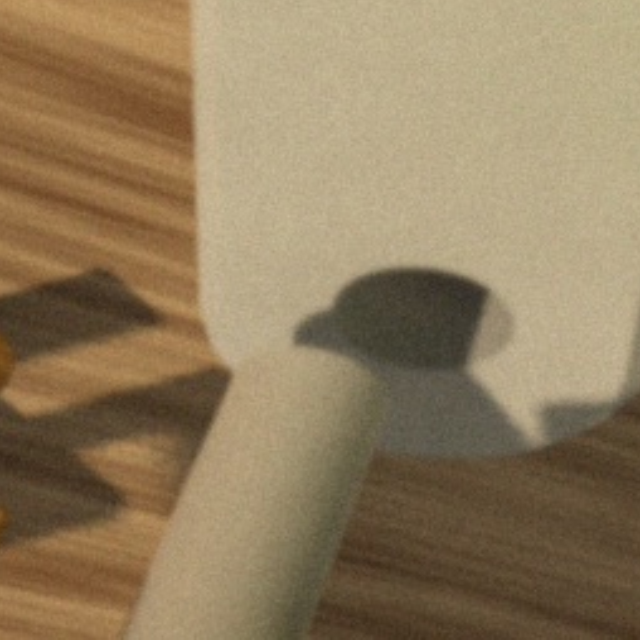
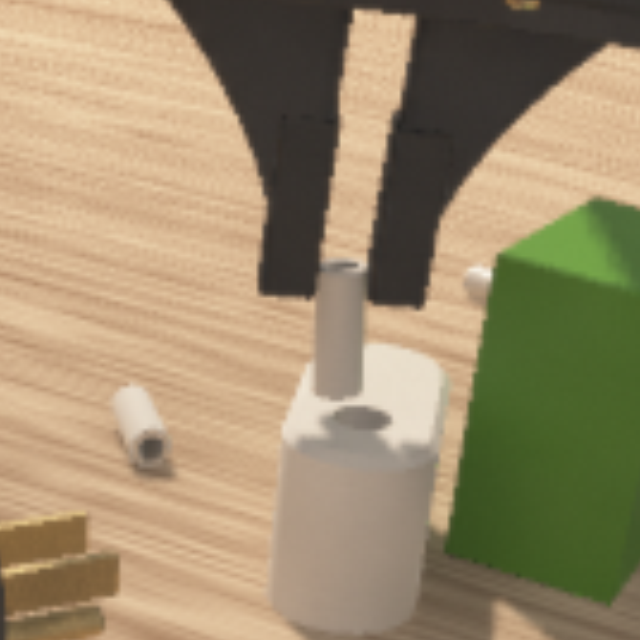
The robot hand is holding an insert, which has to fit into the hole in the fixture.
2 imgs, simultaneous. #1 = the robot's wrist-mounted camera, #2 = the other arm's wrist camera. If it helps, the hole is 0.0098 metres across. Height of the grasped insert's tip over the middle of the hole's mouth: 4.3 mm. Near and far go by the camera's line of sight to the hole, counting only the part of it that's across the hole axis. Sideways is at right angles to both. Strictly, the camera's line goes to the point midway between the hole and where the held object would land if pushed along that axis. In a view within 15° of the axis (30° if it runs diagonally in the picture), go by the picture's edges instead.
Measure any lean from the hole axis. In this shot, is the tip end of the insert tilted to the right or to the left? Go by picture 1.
It's tilted to the right.
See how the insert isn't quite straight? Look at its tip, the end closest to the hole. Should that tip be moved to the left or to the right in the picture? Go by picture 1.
Left
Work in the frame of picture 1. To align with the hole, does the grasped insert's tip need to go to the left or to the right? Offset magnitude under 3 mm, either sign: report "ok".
right
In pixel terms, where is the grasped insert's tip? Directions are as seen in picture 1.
(313, 390)
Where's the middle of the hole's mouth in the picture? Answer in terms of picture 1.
(423, 320)
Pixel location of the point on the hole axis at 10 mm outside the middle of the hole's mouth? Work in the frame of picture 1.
(378, 492)
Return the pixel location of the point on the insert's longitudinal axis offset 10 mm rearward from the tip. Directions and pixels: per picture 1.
(238, 574)
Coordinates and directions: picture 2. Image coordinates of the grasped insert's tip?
(336, 390)
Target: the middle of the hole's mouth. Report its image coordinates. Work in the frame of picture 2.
(362, 417)
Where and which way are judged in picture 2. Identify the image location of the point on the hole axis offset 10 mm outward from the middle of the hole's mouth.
(371, 360)
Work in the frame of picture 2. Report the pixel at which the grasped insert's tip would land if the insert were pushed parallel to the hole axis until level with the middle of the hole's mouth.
(333, 415)
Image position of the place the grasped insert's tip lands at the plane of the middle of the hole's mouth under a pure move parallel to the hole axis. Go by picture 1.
(335, 318)
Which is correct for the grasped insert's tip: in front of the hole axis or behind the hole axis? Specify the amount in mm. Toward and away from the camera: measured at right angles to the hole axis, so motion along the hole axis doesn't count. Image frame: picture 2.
0 mm
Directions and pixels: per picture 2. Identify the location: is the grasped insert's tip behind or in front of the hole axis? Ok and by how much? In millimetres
0 mm
